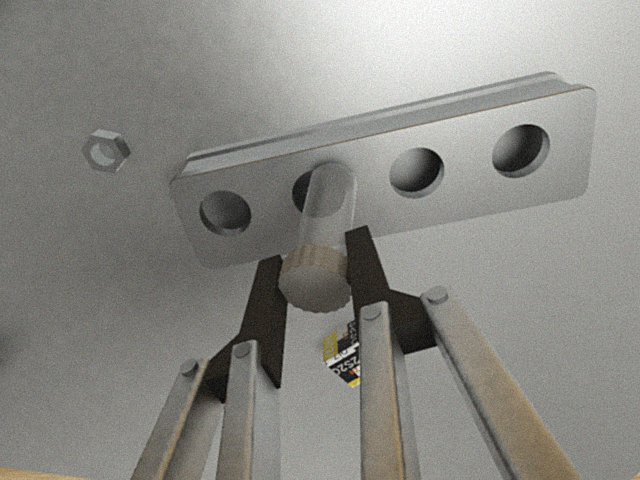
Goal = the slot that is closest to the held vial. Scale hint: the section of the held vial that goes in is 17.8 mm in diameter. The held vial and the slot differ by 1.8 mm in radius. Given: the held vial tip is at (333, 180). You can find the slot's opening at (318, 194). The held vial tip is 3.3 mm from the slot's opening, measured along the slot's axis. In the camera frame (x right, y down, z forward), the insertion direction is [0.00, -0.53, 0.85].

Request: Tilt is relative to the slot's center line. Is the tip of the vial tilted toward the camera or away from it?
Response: toward
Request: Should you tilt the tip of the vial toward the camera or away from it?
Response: away
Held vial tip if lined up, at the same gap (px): (318, 198)
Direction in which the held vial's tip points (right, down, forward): [0.14, -0.70, 0.70]
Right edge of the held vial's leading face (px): (354, 181)
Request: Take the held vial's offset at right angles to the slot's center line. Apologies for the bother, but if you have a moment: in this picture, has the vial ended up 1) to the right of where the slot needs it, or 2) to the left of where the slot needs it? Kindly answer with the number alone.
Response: 1
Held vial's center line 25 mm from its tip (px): (326, 224)
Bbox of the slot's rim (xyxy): [291, 169, 345, 218]
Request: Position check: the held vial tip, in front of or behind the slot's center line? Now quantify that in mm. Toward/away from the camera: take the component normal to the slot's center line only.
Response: 6.9 mm in front
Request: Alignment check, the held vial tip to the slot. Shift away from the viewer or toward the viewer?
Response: Away
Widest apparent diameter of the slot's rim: 53 px
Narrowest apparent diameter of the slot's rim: 48 px
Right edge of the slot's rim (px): (345, 193)
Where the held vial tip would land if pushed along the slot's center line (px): (333, 177)
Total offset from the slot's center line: 9.4 mm
